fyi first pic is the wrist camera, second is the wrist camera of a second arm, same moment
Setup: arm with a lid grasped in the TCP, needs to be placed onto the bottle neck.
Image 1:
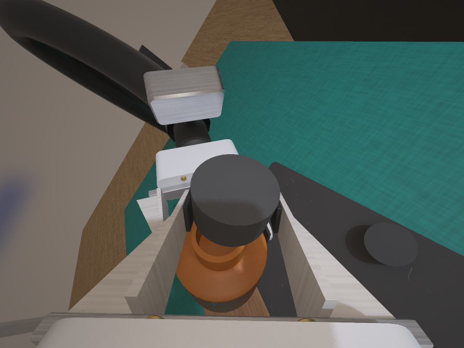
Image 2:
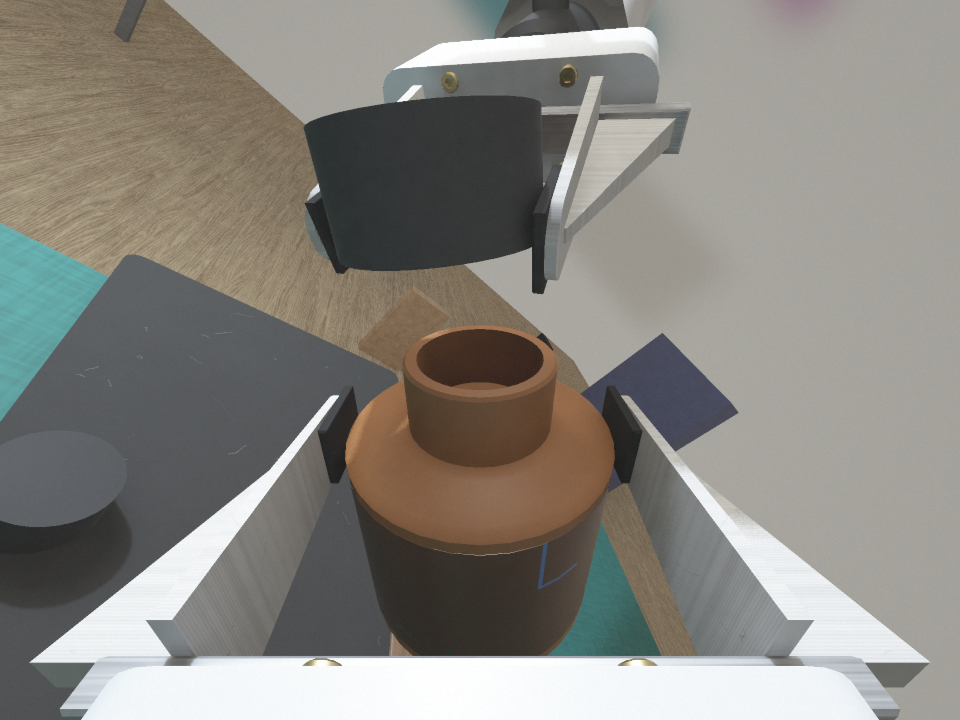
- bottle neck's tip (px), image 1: (219, 232)
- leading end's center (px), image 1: (230, 209)
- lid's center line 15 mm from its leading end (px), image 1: (234, 193)
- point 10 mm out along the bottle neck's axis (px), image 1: (218, 225)
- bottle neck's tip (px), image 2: (480, 355)
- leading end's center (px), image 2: (442, 245)
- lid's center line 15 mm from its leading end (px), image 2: (431, 165)
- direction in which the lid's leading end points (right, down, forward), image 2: [0.10, 0.89, 0.45]
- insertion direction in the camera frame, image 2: [0.00, 0.87, 0.48]
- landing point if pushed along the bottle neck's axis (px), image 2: (447, 353)
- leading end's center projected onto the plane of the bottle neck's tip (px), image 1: (230, 230)

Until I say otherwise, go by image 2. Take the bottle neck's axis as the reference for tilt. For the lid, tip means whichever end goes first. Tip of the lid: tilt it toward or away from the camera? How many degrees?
Away, 3°

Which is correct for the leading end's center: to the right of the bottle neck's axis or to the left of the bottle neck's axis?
left

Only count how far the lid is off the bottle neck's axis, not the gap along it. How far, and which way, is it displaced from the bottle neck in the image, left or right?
7.7 mm left

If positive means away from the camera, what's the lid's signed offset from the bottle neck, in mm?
+1.2 mm

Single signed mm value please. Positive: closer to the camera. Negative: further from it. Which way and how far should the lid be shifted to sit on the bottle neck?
1.2
